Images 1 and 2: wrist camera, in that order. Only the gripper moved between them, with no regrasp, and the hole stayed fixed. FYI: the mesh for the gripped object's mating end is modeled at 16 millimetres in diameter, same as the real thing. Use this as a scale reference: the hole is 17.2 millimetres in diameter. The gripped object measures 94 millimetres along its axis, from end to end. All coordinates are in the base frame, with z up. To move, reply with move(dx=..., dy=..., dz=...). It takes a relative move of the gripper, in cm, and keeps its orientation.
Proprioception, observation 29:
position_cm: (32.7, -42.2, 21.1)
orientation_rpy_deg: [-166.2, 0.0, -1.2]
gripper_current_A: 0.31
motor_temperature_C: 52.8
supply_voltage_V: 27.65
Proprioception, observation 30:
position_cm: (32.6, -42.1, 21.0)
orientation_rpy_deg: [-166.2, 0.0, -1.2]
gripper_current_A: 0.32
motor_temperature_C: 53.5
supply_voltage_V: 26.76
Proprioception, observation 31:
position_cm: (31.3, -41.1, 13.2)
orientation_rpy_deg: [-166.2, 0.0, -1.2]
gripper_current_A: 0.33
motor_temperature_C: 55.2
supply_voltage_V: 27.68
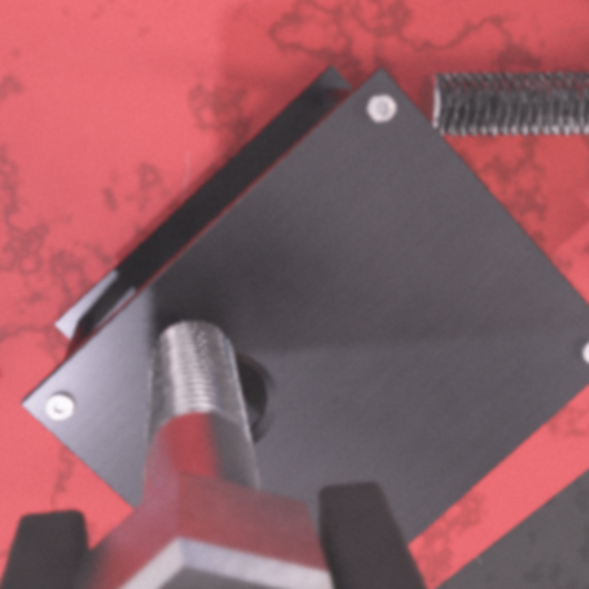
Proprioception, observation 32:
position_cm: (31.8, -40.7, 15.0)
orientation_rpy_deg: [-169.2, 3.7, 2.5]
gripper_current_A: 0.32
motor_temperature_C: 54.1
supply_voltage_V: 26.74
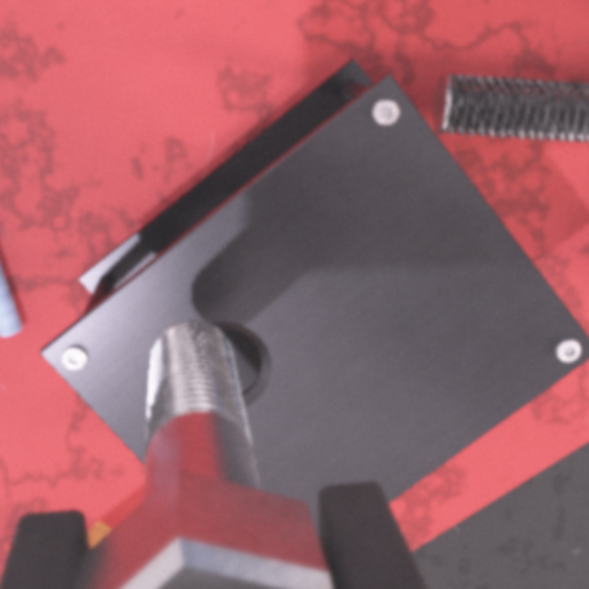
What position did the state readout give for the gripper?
(31.8, -40.7, 15.0)
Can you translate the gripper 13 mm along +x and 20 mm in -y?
move(dx=1.3, dy=-2.0, dz=0.0)
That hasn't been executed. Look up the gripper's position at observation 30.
(32.6, -42.1, 21.0)
